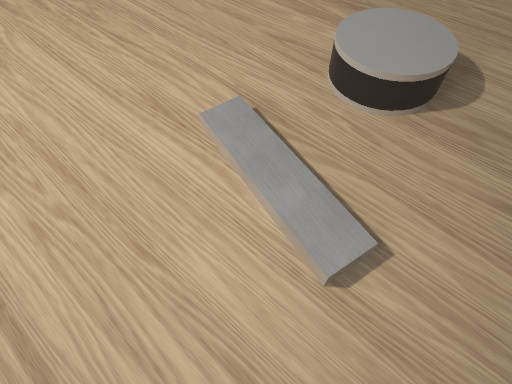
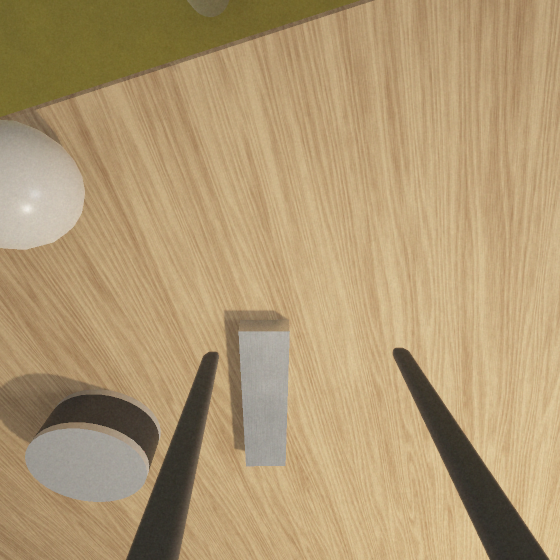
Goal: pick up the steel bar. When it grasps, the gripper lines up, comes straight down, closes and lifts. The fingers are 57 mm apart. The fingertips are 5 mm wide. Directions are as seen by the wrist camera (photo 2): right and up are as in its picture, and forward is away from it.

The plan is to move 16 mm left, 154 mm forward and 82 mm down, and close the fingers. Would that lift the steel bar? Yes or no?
Yes
